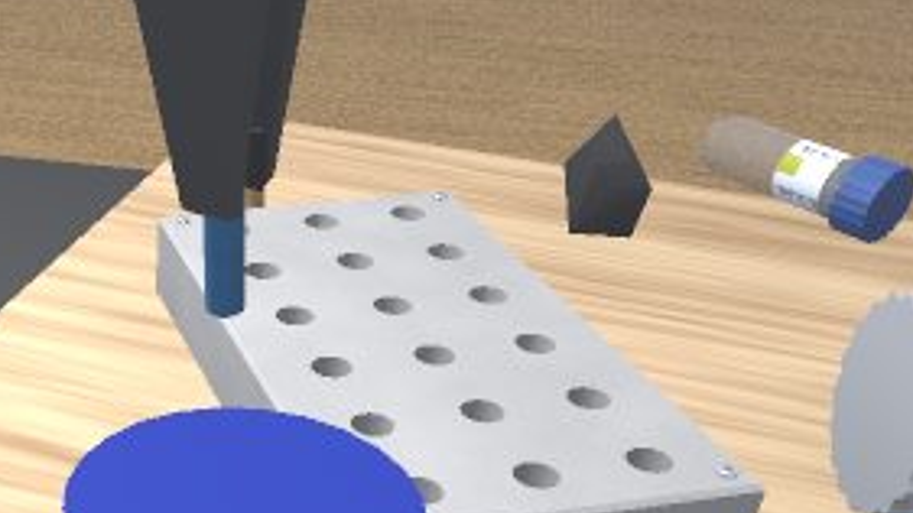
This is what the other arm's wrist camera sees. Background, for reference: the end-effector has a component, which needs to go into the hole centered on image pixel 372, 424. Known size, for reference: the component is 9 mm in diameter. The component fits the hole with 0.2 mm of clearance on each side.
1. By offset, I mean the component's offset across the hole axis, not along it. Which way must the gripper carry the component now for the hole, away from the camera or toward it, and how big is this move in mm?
Toward the camera, 25.2 mm.
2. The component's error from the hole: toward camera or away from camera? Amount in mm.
Away from camera, 25.2 mm.
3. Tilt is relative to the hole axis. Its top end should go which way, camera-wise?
Away from the camera.
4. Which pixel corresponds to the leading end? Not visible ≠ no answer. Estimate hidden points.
[225, 305]
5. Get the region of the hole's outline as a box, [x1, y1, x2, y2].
[350, 413, 395, 436]
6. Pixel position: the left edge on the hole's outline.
[350, 422]
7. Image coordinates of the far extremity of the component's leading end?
[227, 293]
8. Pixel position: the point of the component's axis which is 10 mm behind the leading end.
[224, 267]
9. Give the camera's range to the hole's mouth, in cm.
29.7 cm
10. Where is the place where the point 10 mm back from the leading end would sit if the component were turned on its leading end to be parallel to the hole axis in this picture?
[228, 264]
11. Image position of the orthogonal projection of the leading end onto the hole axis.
[380, 374]
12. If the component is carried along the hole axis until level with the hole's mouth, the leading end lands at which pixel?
[222, 353]
